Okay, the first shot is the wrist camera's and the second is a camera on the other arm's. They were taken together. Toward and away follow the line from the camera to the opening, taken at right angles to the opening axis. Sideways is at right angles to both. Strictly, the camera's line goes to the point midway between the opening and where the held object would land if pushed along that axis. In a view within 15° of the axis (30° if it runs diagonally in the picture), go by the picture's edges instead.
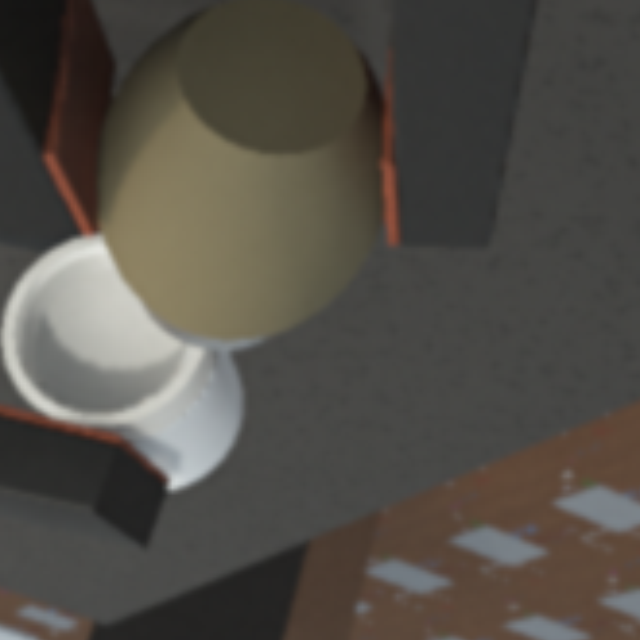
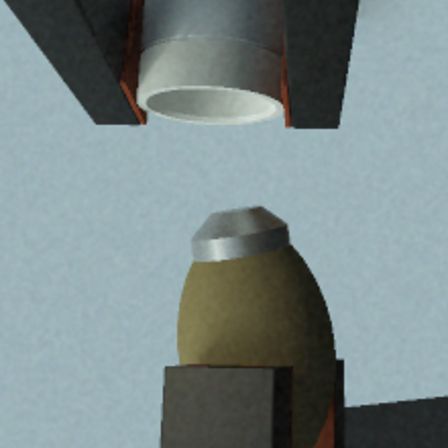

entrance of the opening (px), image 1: [105, 327]
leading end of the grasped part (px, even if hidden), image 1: [213, 291]
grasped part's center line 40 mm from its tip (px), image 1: [265, 99]
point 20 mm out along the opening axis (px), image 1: [68, 269]
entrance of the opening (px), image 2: [211, 107]
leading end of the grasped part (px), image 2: [235, 209]
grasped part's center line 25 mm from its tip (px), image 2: [256, 343]
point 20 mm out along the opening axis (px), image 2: [205, 222]
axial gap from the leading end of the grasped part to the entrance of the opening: 15.6 mm
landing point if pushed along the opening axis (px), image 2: [239, 128]
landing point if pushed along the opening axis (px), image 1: [231, 335]

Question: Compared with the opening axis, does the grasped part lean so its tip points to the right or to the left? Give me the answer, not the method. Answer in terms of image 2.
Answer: left

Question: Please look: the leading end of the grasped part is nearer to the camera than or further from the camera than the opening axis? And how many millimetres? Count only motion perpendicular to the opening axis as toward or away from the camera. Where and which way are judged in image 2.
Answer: further, 14.6 mm

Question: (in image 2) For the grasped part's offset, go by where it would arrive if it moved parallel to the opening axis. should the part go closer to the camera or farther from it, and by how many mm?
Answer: closer to the camera, 14.6 mm

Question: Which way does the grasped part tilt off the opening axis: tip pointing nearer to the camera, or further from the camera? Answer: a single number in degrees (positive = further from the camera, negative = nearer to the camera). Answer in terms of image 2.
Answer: -11

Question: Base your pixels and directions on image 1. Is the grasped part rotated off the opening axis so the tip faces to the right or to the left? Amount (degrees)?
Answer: left, 16 deg

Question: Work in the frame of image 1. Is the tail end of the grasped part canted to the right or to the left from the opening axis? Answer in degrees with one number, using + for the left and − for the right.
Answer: -16
